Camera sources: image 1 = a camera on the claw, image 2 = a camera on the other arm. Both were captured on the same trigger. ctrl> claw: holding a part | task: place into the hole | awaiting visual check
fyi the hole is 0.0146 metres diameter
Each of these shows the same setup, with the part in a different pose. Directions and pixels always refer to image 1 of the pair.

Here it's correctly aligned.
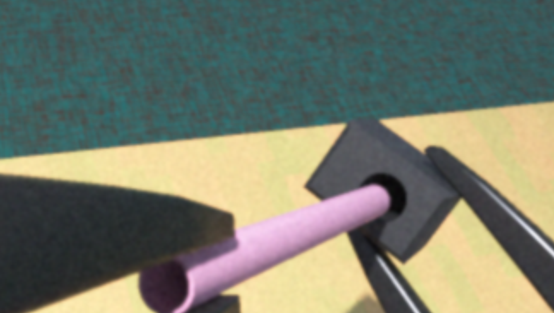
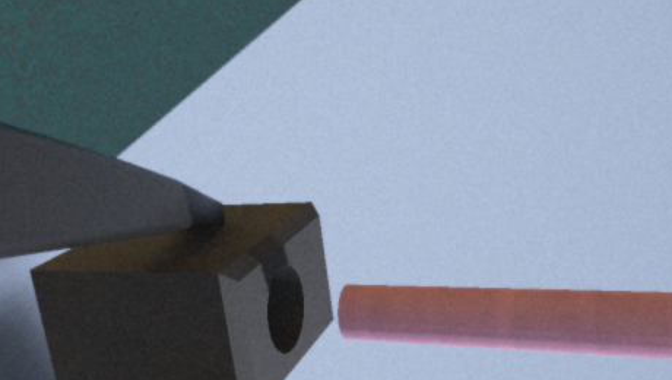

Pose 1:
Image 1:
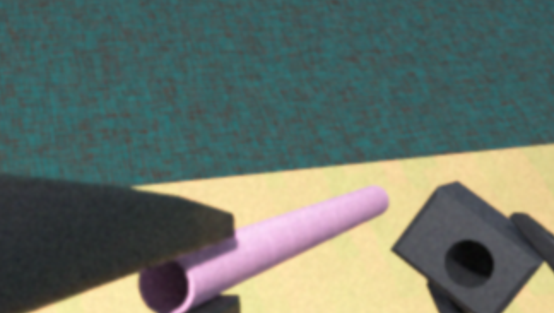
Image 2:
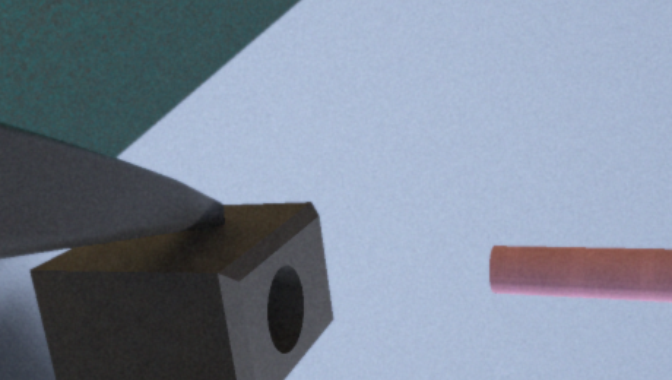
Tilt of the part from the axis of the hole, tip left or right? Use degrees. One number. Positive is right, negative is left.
-2
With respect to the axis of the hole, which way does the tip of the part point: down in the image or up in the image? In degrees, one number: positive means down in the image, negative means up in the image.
-1
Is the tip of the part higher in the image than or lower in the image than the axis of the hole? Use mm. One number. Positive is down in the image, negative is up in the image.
-20.0
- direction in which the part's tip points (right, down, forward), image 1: [0.38, -0.02, 0.92]
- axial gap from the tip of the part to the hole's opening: 28.5 mm
